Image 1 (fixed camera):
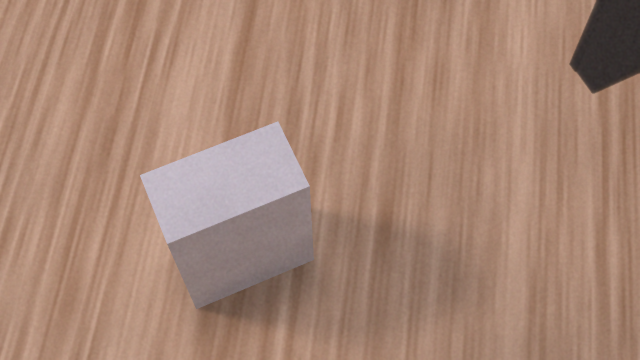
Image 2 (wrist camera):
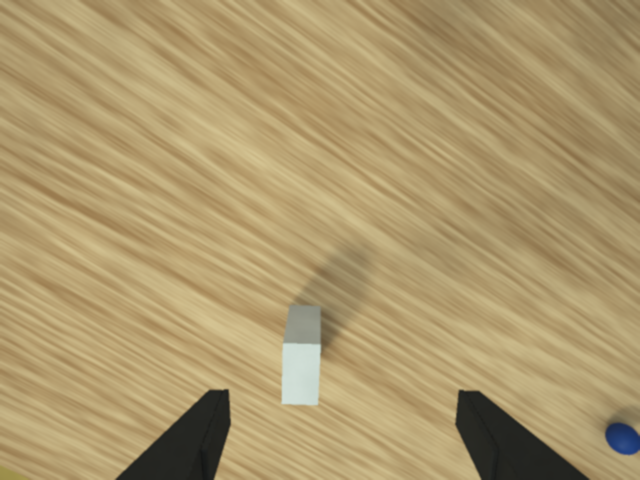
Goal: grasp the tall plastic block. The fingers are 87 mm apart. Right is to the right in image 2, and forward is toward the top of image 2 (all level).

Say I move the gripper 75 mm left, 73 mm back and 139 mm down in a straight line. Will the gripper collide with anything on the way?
Yes
